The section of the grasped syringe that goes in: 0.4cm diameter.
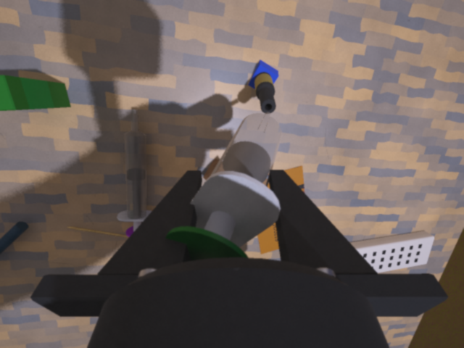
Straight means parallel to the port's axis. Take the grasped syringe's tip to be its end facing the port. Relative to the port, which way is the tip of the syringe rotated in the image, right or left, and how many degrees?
Right, 15.3 degrees

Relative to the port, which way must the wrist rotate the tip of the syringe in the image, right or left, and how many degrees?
Left, 15.3 degrees

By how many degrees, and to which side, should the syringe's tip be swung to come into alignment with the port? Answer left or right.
15.3 degrees, left

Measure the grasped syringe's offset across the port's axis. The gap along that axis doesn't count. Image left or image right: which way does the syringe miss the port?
Image left

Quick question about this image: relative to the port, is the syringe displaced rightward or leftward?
It's displaced leftward.

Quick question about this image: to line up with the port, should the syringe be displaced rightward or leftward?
It should be displaced rightward.
